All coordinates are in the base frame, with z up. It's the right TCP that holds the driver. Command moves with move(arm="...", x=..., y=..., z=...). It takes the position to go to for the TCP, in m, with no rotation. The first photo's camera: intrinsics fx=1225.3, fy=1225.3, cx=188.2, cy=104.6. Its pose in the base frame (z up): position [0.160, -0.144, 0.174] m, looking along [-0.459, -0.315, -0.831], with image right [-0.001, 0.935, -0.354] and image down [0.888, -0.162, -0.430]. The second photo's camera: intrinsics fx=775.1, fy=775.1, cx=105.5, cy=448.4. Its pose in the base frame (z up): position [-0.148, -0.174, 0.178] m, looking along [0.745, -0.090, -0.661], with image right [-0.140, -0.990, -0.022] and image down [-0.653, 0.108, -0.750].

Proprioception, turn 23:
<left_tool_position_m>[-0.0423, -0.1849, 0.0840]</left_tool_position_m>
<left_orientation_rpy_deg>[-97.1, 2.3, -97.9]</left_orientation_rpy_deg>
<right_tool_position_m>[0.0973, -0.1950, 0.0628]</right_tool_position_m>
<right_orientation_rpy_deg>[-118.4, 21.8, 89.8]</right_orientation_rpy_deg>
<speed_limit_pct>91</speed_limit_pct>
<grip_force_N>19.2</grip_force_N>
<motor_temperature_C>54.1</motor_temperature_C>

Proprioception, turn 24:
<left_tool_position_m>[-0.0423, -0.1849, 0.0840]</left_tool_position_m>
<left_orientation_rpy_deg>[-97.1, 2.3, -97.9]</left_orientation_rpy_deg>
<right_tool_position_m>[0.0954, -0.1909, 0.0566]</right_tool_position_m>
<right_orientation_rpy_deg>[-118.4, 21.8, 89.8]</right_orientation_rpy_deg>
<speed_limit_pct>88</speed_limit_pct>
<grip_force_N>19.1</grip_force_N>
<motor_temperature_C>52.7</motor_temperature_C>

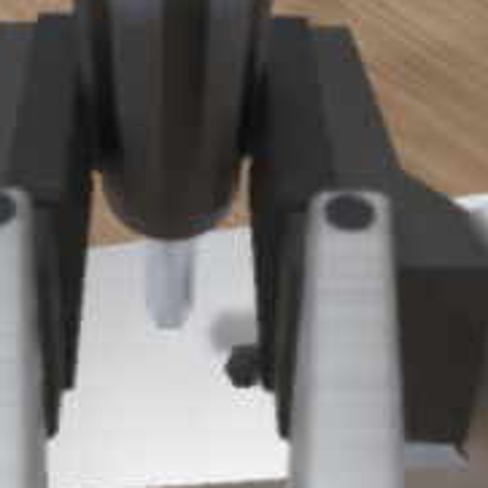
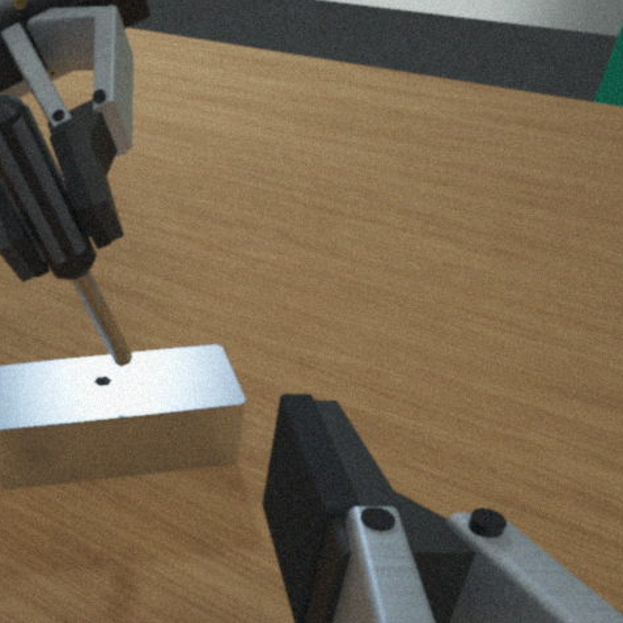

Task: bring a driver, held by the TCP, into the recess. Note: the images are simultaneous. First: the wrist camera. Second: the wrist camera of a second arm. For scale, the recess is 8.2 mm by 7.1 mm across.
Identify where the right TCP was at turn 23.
[0.0973, -0.1950, 0.0628]
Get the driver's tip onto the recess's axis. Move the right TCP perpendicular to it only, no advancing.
move(arm="right", x=0.1019, y=-0.1827, z=0.0566)
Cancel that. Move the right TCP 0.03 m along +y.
move(arm="right", x=0.0954, y=-0.1609, z=0.0566)
